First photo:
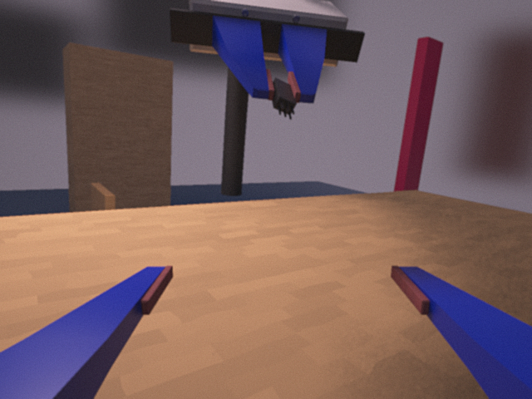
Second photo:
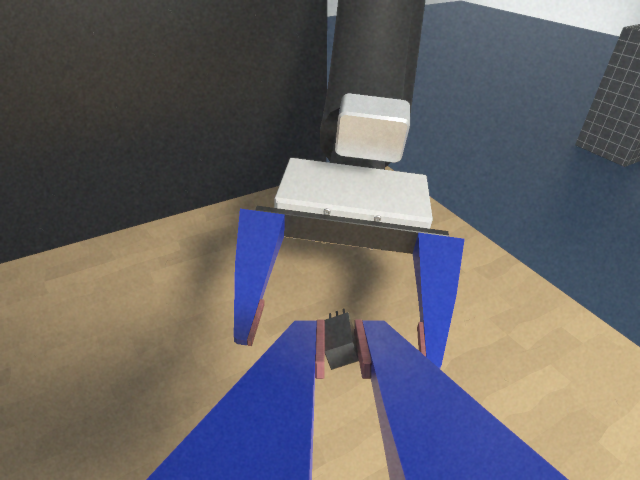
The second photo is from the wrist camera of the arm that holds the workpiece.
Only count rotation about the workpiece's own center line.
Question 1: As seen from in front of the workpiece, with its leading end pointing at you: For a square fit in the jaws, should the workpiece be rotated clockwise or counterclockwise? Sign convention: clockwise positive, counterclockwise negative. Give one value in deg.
-19
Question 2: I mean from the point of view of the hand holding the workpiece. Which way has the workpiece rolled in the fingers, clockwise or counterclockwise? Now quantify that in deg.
Counterclockwise, 19 deg
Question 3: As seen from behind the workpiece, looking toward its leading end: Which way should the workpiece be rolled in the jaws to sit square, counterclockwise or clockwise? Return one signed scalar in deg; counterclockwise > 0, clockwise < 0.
-19
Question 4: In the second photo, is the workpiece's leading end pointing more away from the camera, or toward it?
Away
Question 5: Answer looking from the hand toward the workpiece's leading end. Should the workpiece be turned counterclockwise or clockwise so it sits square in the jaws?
Clockwise
